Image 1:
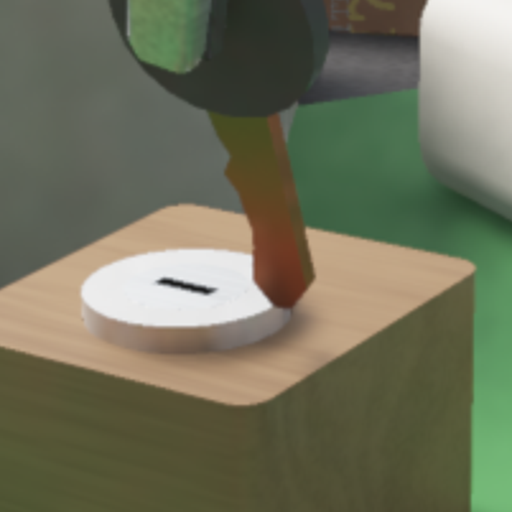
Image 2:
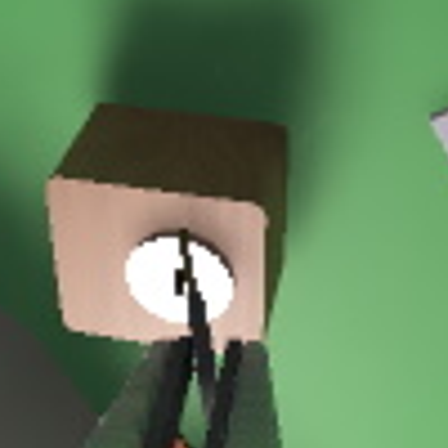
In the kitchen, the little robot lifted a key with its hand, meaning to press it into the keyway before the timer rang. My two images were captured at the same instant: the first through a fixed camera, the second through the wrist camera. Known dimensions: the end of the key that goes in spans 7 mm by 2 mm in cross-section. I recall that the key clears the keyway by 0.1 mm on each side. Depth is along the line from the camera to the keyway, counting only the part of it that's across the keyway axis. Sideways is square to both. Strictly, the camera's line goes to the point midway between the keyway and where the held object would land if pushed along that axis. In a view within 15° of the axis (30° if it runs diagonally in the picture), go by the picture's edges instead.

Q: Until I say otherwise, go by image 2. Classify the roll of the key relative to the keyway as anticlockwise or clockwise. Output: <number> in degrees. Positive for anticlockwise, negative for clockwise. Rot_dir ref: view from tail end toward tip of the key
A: +4.6

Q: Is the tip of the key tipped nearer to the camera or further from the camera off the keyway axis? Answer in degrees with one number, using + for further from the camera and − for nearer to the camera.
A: +7.6

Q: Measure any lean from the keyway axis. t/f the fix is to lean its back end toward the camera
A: false

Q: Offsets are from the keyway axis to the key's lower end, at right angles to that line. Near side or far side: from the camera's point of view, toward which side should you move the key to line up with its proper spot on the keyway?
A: Far side

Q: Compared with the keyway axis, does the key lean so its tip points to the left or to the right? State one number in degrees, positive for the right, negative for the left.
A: -18.0

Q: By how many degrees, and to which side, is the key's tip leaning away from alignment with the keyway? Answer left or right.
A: 18.0 degrees, left

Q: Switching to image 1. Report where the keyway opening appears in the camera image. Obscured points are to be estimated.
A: (186, 286)

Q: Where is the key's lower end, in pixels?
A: (286, 302)

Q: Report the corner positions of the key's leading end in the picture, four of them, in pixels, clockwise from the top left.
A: (281, 294), (299, 297), (290, 310), (272, 306)

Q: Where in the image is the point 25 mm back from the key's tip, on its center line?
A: (236, 96)

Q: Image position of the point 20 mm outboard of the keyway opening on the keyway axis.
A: (178, 99)

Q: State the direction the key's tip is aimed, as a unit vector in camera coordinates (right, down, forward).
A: [0.23, 0.71, 0.66]

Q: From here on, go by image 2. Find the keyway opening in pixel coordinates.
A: (178, 282)

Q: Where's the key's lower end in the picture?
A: (182, 234)

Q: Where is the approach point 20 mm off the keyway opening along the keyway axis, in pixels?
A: (153, 350)

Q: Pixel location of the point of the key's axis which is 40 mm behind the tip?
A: (208, 381)

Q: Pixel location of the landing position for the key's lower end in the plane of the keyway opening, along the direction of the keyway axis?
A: (183, 230)

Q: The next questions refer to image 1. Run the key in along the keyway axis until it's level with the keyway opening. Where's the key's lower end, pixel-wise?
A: (286, 315)
